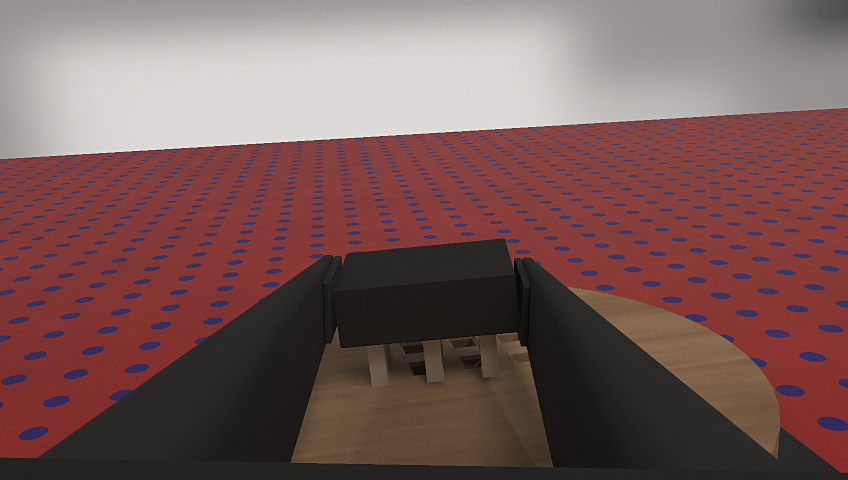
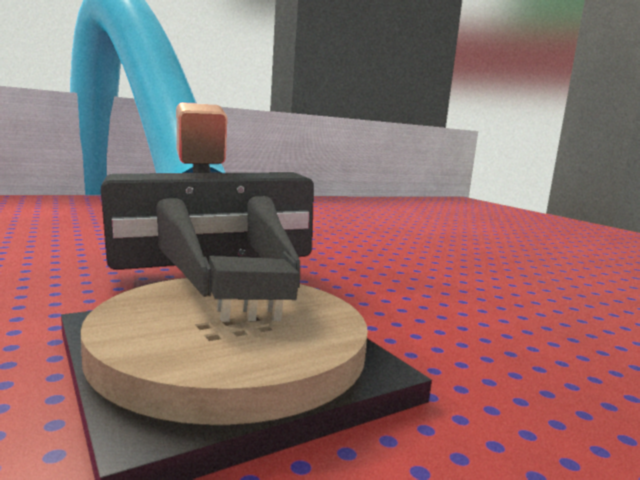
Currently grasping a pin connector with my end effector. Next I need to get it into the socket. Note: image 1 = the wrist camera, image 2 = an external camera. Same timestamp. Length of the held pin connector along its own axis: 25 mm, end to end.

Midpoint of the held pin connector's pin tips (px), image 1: x=435, y=365
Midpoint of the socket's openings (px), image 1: x=469, y=351
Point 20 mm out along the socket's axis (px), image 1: x=467, y=271
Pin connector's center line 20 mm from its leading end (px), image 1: x=426, y=282
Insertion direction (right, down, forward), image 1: [0.04, 0.96, 0.27]
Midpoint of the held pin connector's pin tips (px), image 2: x=248, y=315
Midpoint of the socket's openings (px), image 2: x=235, y=327
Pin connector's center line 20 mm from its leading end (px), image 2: x=252, y=274
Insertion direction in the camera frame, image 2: [-0.07, 0.97, 0.22]
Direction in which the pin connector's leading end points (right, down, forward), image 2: [-0.13, 0.97, 0.18]
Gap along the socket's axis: 1 mm
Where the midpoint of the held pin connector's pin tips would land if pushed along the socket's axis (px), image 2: x=248, y=317
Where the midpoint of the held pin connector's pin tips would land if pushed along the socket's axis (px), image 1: x=435, y=370

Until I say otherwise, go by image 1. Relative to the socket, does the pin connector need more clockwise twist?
No.

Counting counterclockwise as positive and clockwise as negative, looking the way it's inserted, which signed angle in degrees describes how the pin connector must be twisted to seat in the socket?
12.3°

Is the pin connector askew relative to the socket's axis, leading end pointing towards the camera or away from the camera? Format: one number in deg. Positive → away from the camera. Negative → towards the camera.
0.9

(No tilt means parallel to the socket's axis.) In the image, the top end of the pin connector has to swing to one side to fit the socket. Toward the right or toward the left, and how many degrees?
Toward the right, 3.6°

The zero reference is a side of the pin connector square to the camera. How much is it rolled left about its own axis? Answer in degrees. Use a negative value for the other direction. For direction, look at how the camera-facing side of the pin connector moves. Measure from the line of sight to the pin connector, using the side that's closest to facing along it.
3.0

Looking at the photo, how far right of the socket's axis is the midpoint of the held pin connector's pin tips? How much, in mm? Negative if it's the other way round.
-8

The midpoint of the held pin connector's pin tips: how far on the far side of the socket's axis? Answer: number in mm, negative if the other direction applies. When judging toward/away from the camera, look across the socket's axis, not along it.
-10

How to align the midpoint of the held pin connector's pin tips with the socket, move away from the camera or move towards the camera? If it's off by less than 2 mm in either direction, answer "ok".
Away

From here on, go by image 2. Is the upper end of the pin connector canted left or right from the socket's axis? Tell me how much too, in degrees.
Right, 3.3 deg

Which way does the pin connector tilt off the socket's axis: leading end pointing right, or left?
Left
